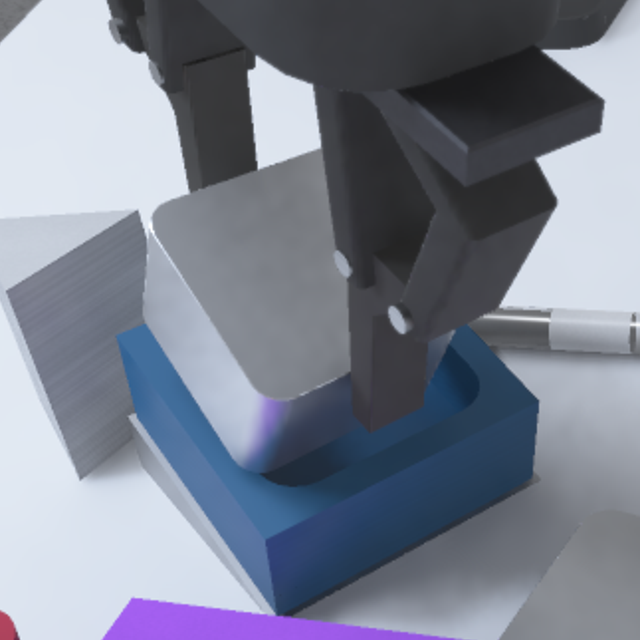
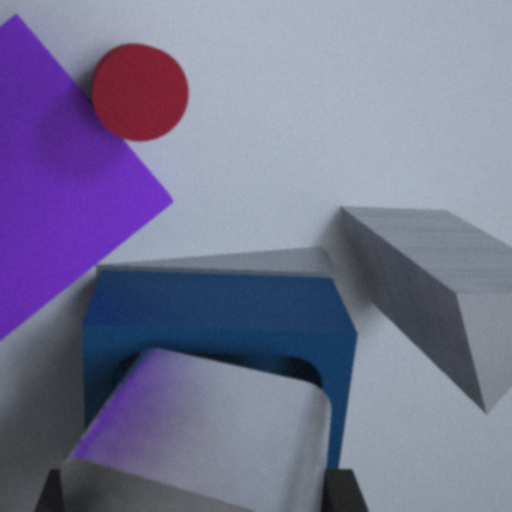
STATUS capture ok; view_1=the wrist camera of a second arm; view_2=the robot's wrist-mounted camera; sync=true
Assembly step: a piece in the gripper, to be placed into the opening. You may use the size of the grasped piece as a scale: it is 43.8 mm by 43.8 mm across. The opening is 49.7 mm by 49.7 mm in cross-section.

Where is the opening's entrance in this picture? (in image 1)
(329, 368)
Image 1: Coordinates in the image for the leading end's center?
(290, 346)
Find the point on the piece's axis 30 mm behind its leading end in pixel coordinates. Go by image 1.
(311, 269)
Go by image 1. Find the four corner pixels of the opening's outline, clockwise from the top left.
(160, 342), (370, 258), (495, 394), (279, 500)
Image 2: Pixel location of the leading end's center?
(228, 443)
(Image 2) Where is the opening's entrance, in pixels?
(214, 440)
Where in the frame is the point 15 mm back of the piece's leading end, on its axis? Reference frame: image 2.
(206, 499)
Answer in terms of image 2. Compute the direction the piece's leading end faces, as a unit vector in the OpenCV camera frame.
[0.33, -0.31, 0.89]
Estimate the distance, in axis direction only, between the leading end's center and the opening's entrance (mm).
8 mm
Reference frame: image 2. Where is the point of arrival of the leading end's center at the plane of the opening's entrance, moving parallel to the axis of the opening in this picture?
(226, 418)
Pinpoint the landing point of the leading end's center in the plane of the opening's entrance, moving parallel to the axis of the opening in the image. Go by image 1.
(293, 373)
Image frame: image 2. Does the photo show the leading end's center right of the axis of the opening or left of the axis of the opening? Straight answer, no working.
Right
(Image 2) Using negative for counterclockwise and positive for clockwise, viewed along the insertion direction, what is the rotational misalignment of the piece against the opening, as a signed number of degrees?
-2°
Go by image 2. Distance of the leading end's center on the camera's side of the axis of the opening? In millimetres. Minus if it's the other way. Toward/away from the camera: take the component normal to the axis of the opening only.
+7
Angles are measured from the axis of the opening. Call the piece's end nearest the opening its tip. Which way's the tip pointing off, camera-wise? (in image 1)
Away from the camera.
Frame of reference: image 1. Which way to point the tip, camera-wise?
Toward the camera.
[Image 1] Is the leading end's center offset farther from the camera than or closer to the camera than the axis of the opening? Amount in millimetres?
Closer, 1 mm
